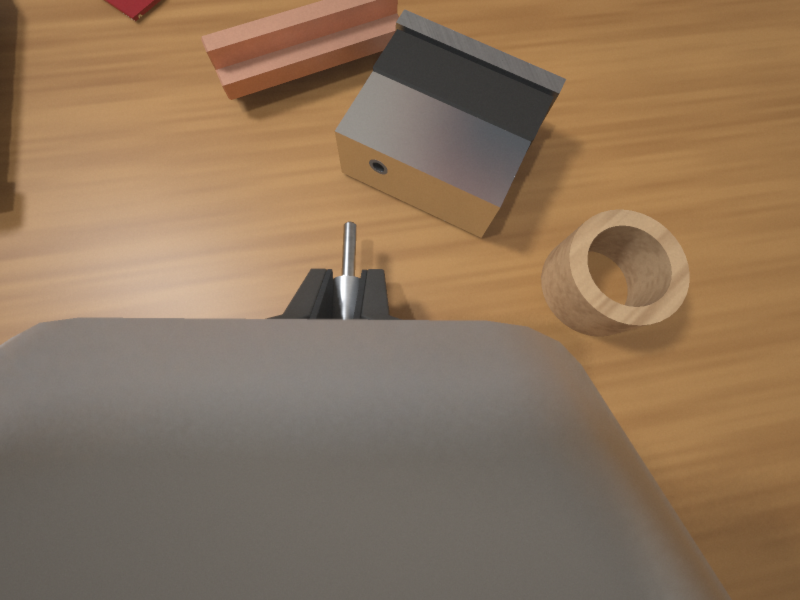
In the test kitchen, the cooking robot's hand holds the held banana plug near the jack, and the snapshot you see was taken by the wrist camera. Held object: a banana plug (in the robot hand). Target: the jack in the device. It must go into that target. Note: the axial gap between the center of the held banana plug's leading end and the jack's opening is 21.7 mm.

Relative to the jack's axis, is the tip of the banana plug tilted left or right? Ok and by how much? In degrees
left, 25°
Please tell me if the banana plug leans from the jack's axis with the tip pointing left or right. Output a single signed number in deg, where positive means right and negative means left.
-25
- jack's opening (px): (378, 166)
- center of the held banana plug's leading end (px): (350, 223)
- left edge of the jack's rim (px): (372, 163)
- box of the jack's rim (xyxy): [372, 162, 384, 171]
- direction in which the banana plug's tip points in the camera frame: [0.01, -0.97, 0.24]
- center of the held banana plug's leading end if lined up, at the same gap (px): (346, 222)
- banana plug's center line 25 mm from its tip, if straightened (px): (309, 293)
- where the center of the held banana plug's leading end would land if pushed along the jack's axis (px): (382, 168)
